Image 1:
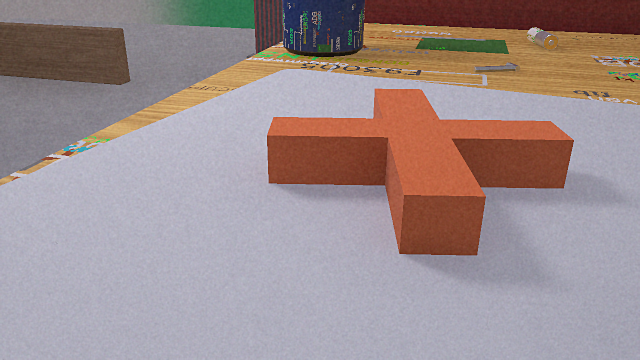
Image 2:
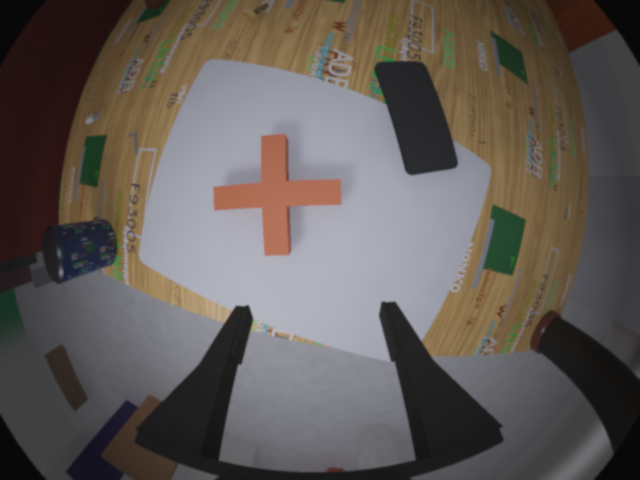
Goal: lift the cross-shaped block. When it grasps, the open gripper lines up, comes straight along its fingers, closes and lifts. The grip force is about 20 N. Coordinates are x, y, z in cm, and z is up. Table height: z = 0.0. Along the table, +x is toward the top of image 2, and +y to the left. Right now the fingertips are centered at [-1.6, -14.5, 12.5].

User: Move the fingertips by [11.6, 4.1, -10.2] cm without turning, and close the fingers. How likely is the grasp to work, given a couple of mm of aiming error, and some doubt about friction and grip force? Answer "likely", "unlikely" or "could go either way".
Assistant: could go either way

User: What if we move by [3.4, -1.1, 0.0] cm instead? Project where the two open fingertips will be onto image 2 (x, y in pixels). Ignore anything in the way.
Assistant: [267, 253] and [404, 248]

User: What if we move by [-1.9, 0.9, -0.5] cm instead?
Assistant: [243, 334] and [360, 333]

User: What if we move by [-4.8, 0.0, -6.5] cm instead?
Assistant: [277, 327] and [357, 325]

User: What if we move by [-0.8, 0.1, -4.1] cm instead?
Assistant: [266, 296] and [363, 294]

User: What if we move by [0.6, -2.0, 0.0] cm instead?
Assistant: [286, 304] and [414, 296]

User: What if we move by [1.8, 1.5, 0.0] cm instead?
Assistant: [223, 279] and [354, 277]

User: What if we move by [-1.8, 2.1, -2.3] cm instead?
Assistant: [235, 317] and [337, 318]

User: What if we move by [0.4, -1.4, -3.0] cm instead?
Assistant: [284, 287] and [389, 283]
